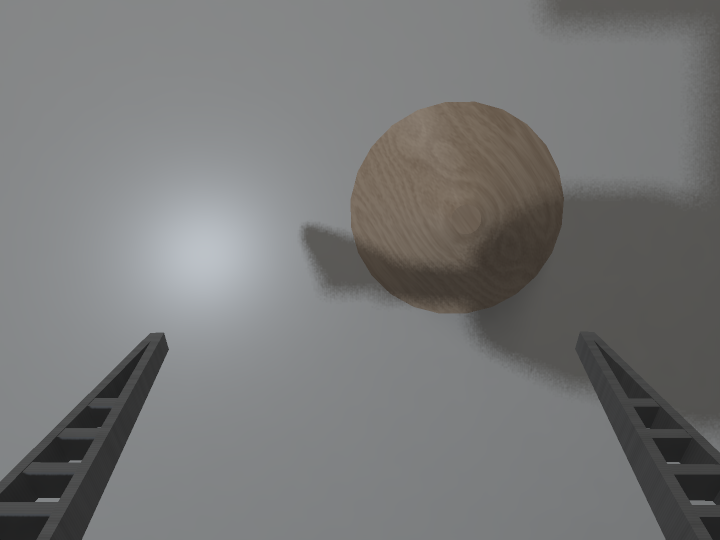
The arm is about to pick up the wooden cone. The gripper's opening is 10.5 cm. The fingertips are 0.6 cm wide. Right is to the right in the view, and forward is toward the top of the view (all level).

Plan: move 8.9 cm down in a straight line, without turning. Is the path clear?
No.
